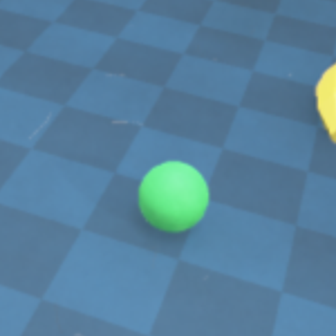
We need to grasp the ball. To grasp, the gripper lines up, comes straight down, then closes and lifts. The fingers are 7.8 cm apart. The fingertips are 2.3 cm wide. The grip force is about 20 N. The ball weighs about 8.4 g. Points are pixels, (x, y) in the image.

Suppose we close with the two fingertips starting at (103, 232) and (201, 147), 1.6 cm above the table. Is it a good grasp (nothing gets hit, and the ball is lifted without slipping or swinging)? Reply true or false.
true
